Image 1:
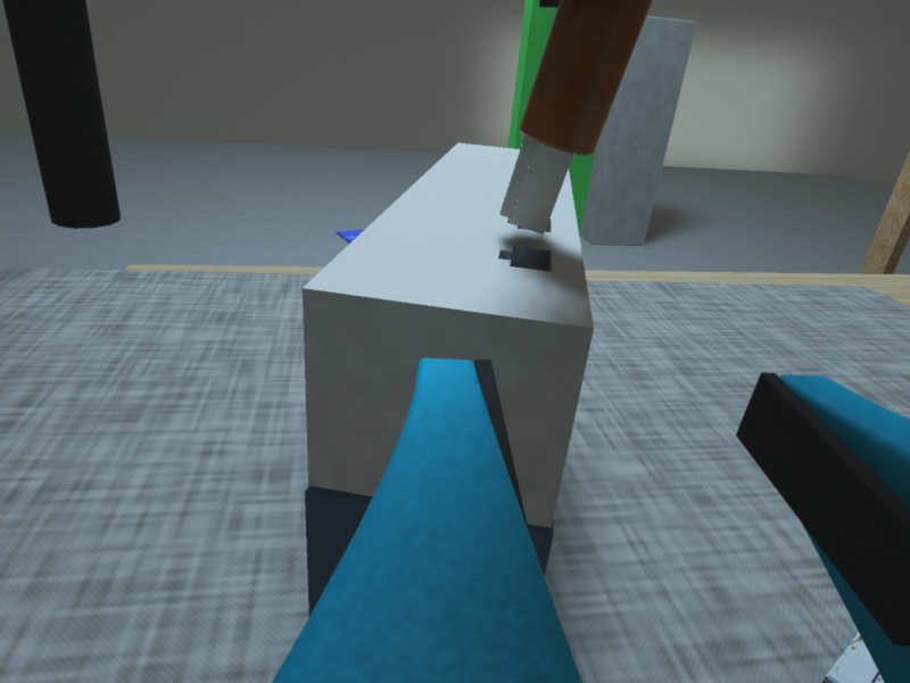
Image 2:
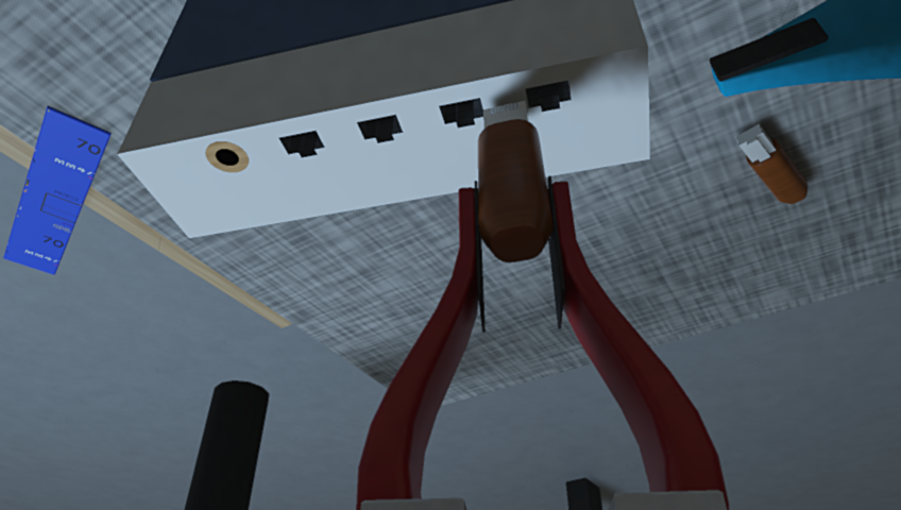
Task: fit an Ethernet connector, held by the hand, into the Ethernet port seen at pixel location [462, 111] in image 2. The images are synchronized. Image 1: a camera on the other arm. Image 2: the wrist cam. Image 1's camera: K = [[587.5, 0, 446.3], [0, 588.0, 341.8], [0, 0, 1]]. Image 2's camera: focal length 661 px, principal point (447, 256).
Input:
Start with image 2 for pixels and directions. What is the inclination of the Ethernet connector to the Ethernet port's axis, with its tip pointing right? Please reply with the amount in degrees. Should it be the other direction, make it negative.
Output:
0.4
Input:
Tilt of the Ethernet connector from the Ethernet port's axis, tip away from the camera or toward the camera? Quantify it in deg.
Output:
11.1° away
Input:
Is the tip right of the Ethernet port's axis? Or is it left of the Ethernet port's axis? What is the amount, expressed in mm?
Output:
12.3 mm right
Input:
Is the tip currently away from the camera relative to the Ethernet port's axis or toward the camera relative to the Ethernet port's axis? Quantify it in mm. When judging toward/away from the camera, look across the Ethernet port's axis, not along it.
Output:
0.5 mm toward
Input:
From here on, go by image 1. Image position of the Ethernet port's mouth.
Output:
(534, 223)
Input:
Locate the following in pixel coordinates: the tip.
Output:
(527, 220)
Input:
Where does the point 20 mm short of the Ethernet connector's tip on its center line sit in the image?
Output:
(565, 112)
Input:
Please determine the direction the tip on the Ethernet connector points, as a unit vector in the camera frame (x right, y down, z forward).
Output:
[-0.26, 0.84, 0.48]
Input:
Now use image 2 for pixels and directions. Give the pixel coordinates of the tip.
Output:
(506, 115)
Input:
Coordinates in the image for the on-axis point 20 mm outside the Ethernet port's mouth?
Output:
(462, 160)
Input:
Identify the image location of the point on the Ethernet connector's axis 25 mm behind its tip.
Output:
(510, 163)
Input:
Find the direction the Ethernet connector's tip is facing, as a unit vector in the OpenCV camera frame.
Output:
[0.03, -0.64, 0.76]
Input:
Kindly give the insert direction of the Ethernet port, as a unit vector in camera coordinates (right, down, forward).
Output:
[0.00, -0.78, 0.63]
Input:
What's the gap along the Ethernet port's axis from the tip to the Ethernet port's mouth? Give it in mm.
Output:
3.4 mm
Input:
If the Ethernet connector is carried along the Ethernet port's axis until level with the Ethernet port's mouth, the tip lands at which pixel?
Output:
(505, 107)
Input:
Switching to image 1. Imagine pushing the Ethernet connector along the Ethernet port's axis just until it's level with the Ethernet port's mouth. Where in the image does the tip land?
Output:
(524, 238)
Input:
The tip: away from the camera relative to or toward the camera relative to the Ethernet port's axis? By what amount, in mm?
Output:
12.2 mm toward
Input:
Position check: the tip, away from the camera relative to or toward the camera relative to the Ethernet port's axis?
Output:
toward
